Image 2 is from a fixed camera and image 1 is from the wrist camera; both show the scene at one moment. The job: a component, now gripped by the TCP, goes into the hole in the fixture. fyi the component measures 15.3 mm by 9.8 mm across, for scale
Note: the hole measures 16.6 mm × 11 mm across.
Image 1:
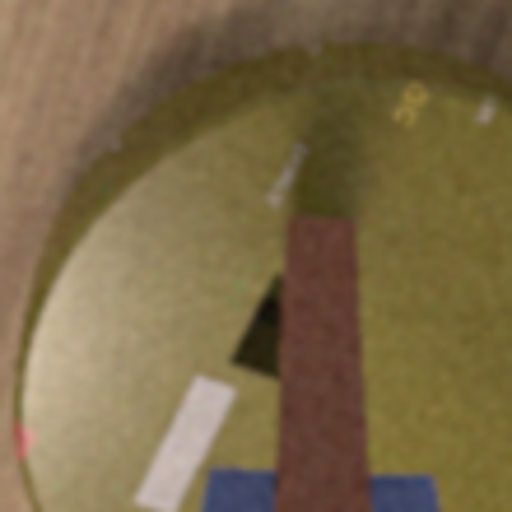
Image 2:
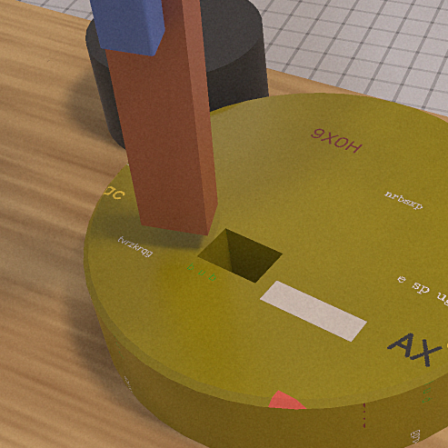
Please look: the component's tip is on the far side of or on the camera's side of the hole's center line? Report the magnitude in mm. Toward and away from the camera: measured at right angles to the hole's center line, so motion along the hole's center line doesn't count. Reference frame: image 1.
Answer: 12 mm to the camera's side
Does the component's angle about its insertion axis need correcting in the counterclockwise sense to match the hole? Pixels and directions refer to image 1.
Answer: No.
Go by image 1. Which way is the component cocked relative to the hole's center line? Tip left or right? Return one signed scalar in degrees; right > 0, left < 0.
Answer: 8
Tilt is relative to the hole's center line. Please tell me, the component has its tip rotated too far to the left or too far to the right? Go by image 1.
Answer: Too far to the right.
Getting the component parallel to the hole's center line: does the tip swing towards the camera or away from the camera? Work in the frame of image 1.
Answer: away
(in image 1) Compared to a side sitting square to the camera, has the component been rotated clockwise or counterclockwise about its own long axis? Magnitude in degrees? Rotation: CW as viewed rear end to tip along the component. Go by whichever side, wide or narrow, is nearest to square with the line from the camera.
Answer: 4° clockwise
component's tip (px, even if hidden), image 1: (318, 263)
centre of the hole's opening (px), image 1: (283, 330)
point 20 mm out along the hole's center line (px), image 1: (299, 393)
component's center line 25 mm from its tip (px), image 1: (318, 355)
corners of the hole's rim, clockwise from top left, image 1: (274, 271), (340, 296), (292, 387), (227, 363)
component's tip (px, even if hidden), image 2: (180, 215)
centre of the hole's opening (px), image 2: (240, 254)
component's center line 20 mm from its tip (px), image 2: (171, 154)
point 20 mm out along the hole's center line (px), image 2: (230, 188)
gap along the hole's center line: 7 mm
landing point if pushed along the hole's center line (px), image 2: (185, 238)
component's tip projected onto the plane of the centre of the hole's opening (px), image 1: (311, 244)
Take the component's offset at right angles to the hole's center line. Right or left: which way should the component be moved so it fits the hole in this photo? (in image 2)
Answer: right
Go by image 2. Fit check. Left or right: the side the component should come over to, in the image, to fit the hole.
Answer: Right
